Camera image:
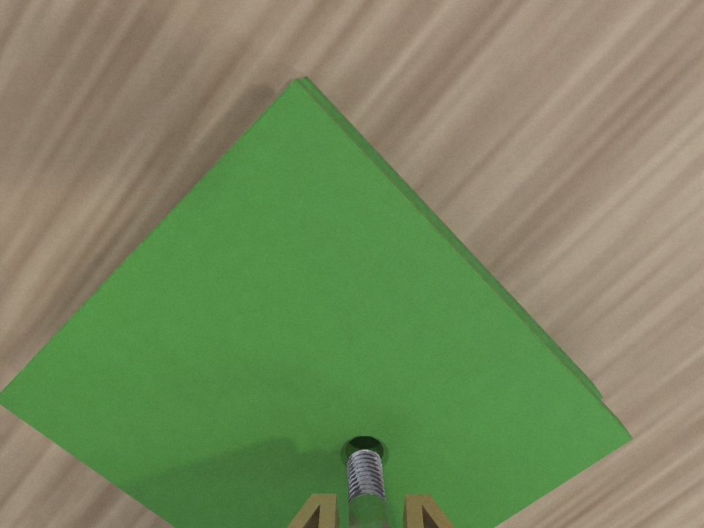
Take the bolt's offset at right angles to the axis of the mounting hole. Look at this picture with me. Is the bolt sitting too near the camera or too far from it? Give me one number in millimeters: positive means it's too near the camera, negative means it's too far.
-0.9 mm
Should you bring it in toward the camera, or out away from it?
In toward the camera
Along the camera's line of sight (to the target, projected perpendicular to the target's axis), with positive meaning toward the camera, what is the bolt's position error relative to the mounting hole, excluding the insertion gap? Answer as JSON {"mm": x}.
{"mm": -0.9}
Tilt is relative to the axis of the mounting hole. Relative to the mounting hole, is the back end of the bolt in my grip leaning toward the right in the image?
Yes
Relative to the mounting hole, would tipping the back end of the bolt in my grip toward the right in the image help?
No
